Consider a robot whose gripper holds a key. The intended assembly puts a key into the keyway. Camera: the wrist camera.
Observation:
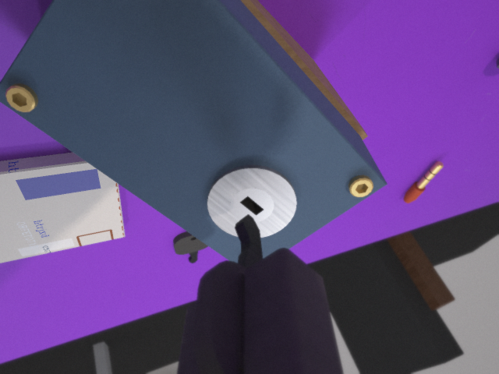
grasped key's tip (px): [246, 218]
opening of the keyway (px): [252, 205]
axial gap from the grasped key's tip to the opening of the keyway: 9.3 mm
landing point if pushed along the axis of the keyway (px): [246, 197]
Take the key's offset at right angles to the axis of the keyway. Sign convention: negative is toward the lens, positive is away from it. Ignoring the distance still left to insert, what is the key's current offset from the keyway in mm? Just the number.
-3.1
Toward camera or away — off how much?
3.1 mm toward the camera.
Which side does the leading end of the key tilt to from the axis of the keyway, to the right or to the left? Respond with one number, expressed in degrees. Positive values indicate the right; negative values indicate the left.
-2
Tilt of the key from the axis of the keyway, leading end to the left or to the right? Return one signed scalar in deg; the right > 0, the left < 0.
-2
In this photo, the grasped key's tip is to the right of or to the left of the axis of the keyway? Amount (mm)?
left, 1.4 mm
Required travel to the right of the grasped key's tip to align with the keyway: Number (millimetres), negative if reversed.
+1.4
